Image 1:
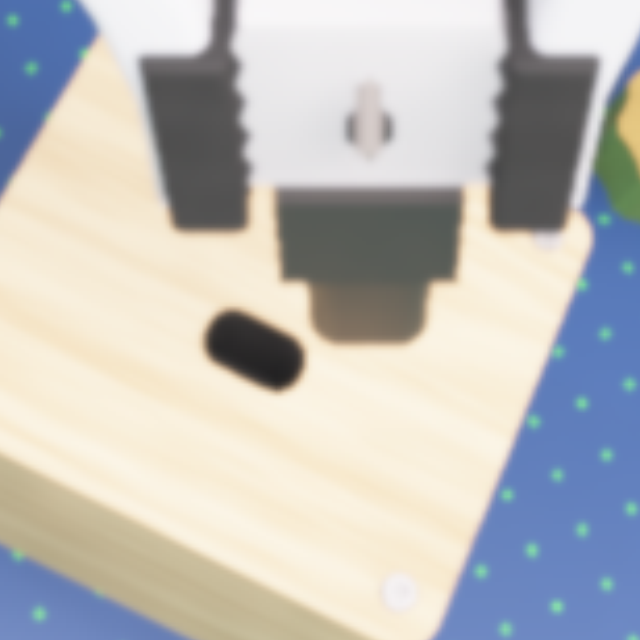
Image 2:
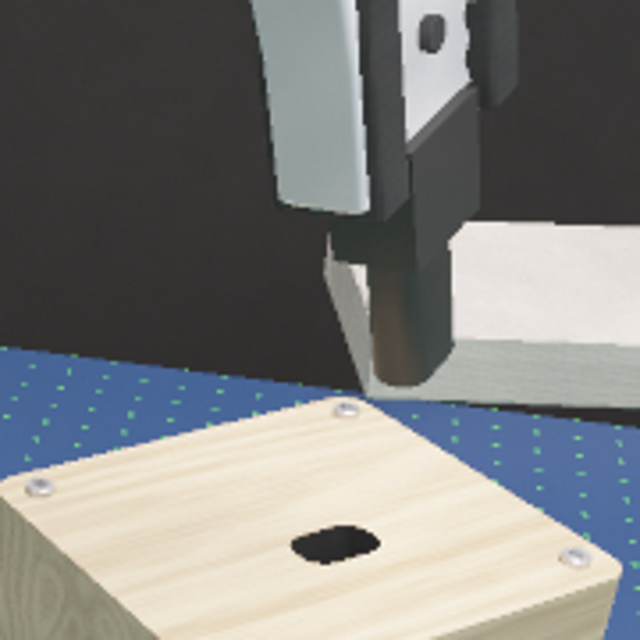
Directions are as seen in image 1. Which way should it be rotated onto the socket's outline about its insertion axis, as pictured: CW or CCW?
CW
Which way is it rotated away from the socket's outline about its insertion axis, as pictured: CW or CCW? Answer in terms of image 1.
CCW
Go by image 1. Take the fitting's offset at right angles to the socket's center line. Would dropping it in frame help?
No
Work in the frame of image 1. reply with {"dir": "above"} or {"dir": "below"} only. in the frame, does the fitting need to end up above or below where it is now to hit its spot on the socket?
{"dir": "above"}
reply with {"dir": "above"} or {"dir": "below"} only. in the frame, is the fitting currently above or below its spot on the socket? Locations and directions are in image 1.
{"dir": "below"}
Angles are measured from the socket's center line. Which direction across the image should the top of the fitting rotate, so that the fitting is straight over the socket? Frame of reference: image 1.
Right
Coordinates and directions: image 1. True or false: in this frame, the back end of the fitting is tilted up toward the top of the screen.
True
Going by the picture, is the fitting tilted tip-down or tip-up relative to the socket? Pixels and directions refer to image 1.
tip-down
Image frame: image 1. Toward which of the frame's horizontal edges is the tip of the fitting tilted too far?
Toward the bottom edge
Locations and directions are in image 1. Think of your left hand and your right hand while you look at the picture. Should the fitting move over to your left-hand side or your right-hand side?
It should move over to the left-hand side.
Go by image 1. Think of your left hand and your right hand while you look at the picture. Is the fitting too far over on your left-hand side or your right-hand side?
It's too far over on the right-hand side.
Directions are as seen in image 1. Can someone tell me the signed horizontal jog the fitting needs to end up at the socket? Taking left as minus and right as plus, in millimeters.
-7.5 mm
